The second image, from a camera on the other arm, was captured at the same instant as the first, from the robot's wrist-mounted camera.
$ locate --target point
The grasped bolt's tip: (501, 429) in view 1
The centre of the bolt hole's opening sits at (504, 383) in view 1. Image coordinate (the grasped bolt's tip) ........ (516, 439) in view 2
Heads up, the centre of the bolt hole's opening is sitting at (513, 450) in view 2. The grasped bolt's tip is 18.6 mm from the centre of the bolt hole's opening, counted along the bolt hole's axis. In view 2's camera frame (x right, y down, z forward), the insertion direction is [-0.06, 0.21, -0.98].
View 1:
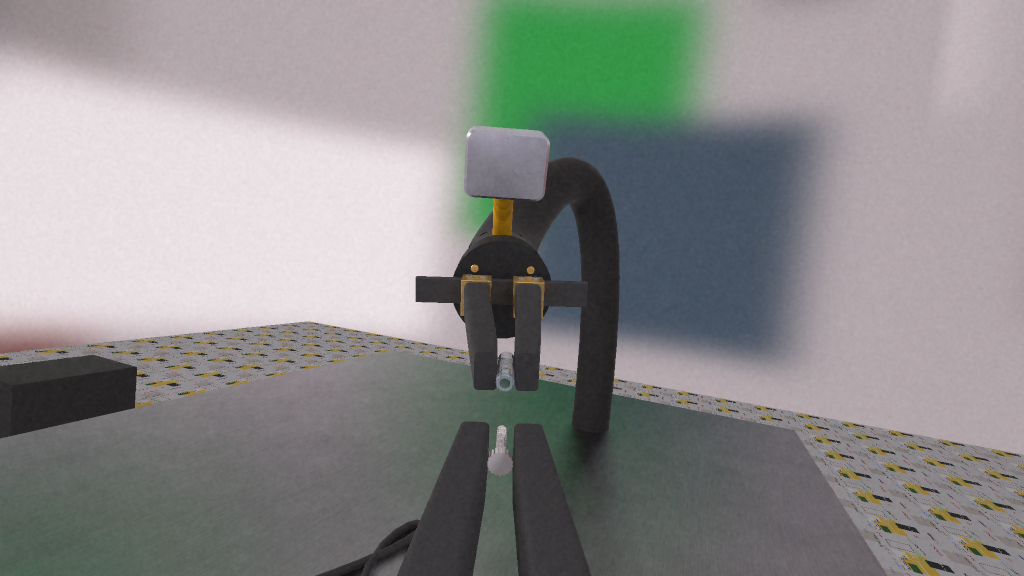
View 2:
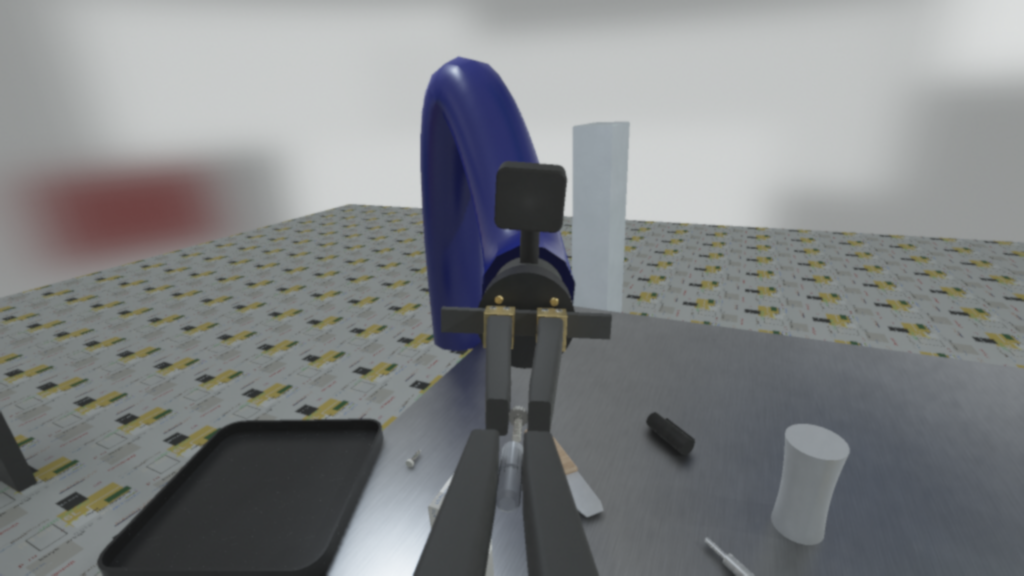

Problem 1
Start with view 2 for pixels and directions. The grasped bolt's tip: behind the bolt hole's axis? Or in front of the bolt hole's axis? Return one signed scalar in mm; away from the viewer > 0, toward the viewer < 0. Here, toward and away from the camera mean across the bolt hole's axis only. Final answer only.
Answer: +6.9

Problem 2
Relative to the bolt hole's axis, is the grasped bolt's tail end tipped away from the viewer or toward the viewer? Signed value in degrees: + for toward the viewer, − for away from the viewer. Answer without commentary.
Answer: -1

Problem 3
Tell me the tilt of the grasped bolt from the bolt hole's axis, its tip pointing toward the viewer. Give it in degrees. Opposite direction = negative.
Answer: +1
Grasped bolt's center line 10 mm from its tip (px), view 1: (500, 448)
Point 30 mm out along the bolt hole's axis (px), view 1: (501, 427)
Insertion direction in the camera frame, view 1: [0.01, -0.22, 0.98]
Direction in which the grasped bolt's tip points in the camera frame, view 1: [0.01, -0.23, 0.97]
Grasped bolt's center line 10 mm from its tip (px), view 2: (517, 424)
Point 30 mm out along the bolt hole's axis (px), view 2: (518, 404)
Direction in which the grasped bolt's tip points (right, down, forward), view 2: [-0.06, 0.19, -0.98]
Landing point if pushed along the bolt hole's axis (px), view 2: (513, 471)
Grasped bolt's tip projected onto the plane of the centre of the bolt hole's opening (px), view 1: (503, 402)

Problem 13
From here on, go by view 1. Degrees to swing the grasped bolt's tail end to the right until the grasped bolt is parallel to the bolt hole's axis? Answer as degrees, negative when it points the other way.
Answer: 0

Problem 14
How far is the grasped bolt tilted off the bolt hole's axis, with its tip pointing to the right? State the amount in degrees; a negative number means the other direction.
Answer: 0
